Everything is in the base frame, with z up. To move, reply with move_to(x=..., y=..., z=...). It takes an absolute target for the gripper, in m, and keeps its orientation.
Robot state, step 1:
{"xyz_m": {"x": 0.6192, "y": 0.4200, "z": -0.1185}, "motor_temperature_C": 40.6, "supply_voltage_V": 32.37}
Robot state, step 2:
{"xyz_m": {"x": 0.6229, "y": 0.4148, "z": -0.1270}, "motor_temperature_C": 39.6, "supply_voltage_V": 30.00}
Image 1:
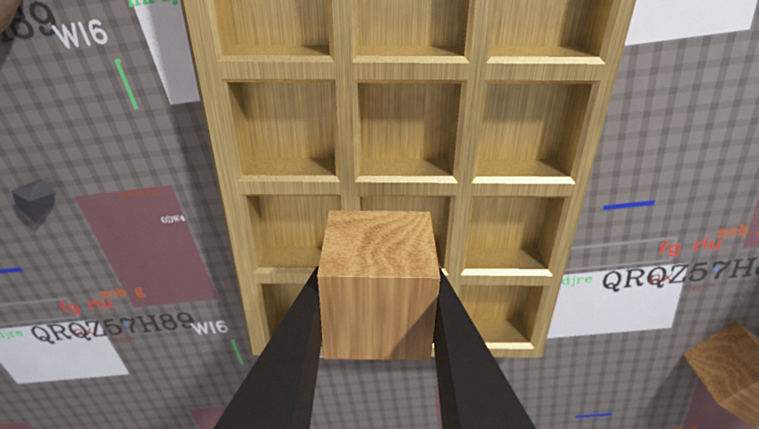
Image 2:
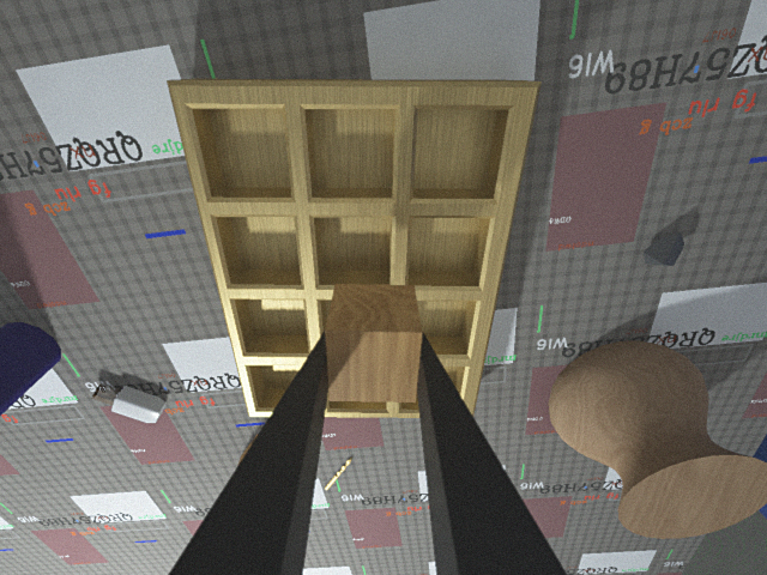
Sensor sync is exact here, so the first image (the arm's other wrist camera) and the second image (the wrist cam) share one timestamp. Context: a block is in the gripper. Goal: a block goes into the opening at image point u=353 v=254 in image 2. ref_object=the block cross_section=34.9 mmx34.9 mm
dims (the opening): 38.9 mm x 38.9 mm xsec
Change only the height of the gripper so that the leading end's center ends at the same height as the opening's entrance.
move_to(x=0.6229, y=0.4148, z=-0.1602)
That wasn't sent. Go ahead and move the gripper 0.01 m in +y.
move_to(x=0.6229, y=0.4248, z=-0.1270)
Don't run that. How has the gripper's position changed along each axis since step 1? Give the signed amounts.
{"x": 0.0037, "y": -0.0052, "z": -0.0085}
